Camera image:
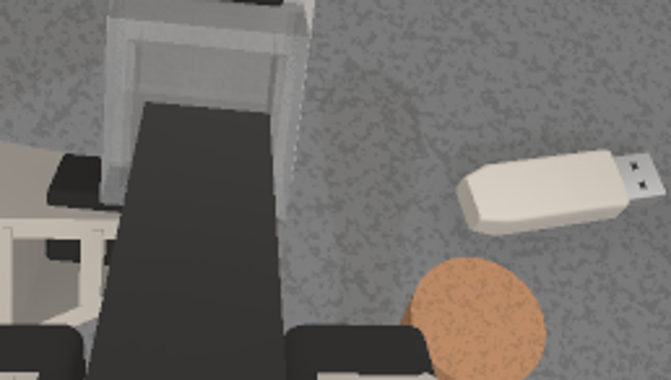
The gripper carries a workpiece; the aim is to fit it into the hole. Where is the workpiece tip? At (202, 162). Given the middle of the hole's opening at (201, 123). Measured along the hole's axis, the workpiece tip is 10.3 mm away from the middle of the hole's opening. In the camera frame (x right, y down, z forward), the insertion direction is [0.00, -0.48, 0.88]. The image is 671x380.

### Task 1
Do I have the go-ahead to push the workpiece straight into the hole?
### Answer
Yes. It's lined up and straight, so slide it straight in.
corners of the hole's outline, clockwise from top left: (135, 48), (278, 61), (262, 193), (127, 181)
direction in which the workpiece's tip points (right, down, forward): [0.00, -0.48, 0.88]
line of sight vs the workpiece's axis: 22°
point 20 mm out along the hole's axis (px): (195, 187)
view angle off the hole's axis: 20°
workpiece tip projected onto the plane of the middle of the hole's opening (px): (204, 131)
